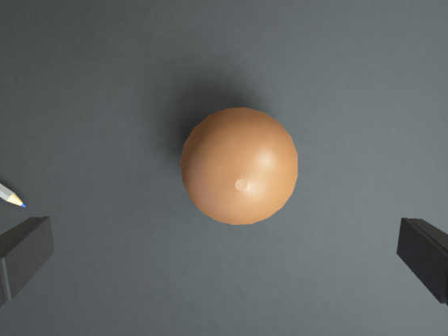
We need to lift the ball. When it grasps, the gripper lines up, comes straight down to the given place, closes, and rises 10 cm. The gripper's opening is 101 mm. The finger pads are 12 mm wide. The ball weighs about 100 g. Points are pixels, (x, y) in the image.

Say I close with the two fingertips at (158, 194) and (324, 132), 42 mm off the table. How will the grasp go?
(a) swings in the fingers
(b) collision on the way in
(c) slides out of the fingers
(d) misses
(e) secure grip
e
